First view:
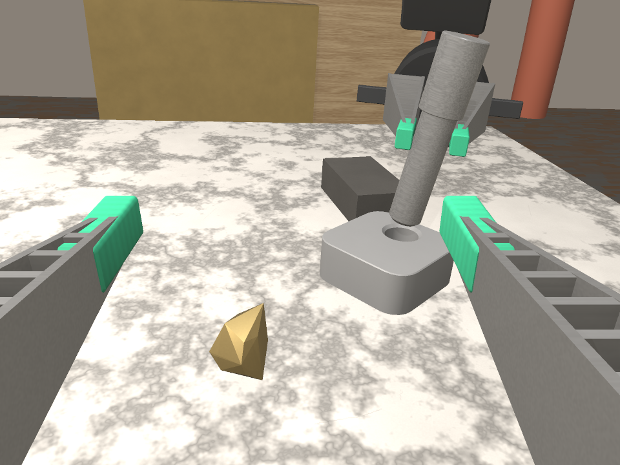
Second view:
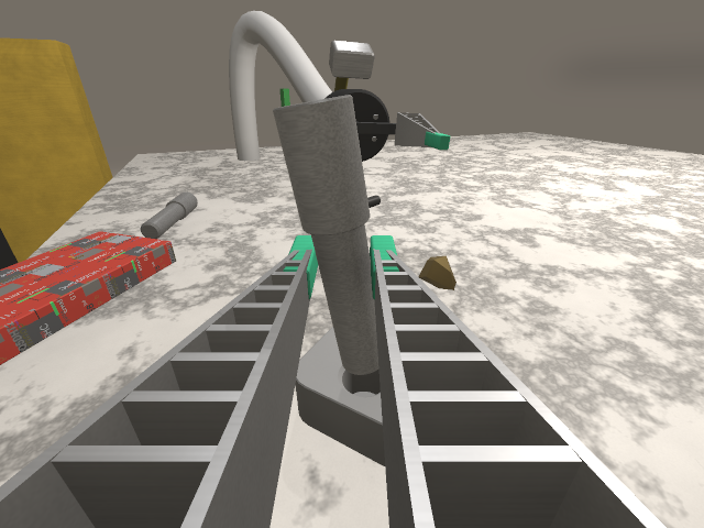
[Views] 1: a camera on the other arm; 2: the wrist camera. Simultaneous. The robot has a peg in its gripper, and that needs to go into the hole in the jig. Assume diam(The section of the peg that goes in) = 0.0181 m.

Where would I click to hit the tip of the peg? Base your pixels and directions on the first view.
x=404, y=220
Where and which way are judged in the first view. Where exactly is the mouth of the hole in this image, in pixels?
x=401, y=232
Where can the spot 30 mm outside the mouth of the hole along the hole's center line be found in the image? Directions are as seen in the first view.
x=409, y=182
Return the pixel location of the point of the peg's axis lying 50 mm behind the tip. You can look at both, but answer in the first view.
x=433, y=134
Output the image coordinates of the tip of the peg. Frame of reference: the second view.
x=364, y=361
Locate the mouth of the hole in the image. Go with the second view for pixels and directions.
x=364, y=375
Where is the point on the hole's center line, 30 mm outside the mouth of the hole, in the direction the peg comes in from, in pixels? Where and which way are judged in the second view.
x=365, y=317
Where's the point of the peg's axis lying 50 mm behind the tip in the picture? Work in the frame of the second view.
x=342, y=253
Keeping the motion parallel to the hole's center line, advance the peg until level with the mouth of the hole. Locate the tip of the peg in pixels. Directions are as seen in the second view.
x=364, y=375
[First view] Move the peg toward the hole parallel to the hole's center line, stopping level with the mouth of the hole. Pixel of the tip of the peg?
x=402, y=232
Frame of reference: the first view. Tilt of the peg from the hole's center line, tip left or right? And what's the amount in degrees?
Left, 9.2 degrees
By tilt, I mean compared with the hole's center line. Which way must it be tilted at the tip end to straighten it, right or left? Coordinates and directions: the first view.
right
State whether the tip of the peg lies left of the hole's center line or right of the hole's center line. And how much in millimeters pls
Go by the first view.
0 mm
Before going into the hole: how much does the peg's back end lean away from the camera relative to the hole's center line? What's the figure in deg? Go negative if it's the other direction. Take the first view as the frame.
-0.3
